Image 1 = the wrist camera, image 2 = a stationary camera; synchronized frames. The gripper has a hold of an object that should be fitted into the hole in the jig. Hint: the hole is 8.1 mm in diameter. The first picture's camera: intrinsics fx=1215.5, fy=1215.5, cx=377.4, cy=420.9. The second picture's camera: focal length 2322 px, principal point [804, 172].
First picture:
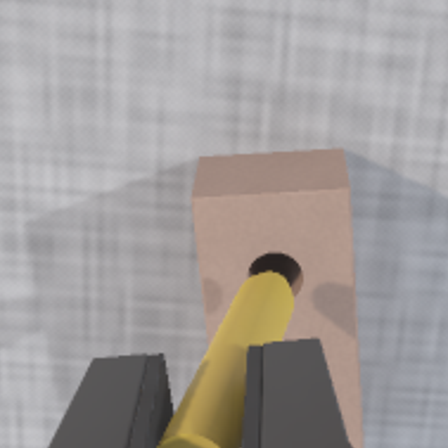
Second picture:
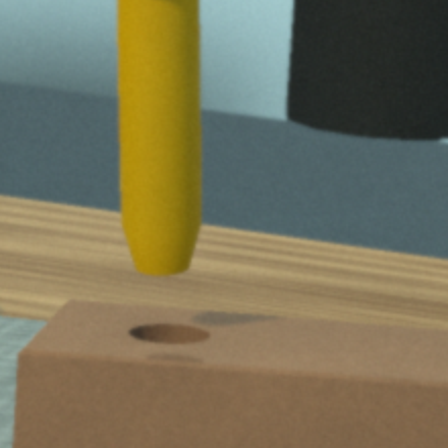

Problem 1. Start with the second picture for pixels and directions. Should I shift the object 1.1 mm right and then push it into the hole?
No. Swing the object's back end 4° right and 7° away from the camera, pivoting on its tip. Then make that move, and guide it straight in.
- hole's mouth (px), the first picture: [275, 278]
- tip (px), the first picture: [270, 290]
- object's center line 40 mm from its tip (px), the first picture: [217, 409]
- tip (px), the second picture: [162, 266]
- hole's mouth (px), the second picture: [169, 333]
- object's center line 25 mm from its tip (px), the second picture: [158, 28]
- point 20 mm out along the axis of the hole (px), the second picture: [182, 141]
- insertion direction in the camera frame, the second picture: [-0.11, 0.98, 0.16]
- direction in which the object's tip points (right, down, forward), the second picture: [-0.07, 0.95, 0.30]
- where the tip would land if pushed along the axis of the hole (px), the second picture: [158, 334]
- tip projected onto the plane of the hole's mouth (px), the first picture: [271, 271]
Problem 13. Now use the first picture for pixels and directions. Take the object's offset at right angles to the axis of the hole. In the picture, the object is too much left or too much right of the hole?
Too much left
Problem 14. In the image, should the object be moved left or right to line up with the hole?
Right
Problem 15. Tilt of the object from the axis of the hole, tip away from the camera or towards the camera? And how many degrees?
away, 2°
